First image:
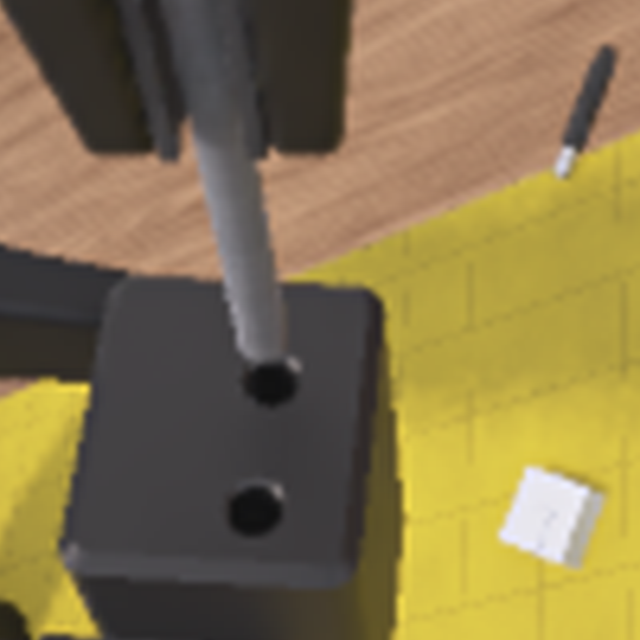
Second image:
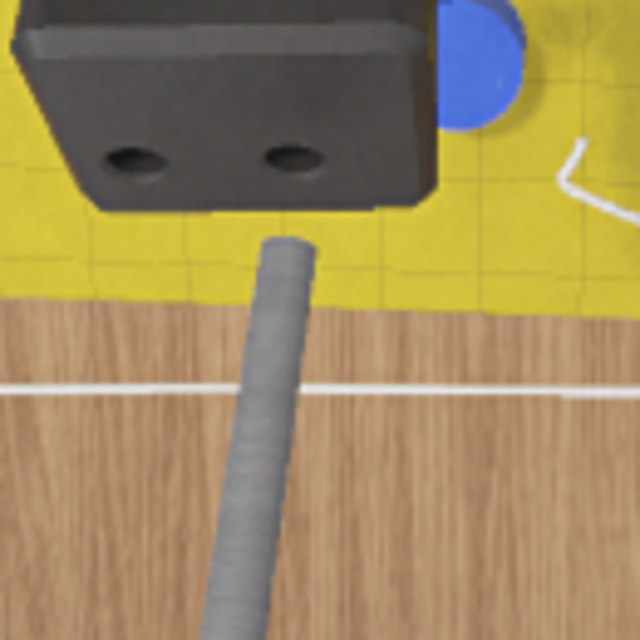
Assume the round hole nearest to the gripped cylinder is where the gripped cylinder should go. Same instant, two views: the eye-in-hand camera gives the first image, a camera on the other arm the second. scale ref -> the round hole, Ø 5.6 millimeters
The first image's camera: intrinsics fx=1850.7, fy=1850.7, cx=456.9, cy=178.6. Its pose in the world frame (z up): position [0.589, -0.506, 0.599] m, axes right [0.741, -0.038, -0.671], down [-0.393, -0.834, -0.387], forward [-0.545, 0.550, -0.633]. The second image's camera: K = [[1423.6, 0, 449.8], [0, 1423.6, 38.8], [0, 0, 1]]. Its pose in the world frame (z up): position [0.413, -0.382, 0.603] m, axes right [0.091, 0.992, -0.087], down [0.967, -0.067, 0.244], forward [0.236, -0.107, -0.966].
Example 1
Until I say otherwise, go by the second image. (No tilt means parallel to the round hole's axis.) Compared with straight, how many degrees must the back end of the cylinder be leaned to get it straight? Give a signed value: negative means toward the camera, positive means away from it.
-2°
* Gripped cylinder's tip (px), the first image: [263, 339]
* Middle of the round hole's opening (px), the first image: [272, 380]
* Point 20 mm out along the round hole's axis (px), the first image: [252, 286]
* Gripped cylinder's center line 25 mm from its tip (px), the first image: [241, 228]
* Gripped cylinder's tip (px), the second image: [289, 248]
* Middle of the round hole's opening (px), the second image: [293, 163]
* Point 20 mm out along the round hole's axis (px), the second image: [280, 362]
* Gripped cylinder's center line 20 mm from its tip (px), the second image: [257, 465]
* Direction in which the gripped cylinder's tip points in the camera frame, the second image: [0.07, -0.84, 0.54]
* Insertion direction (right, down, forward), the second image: [-0.01, -0.82, 0.57]
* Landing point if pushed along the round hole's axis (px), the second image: [294, 163]
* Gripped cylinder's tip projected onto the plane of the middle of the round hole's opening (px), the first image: [272, 379]
